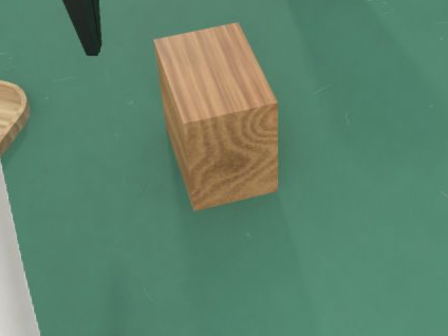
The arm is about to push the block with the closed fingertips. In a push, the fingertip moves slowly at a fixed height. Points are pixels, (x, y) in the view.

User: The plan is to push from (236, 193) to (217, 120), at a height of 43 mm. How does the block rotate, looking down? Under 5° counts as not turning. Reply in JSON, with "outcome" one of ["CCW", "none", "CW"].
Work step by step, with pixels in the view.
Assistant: In the view, it goes mostly up.
The center of mass is at (216, 115).
The push's line passes through the center of mass.
Pushing up, through the center of mass, slides it with almost no turn.
Answer: {"outcome": "none"}
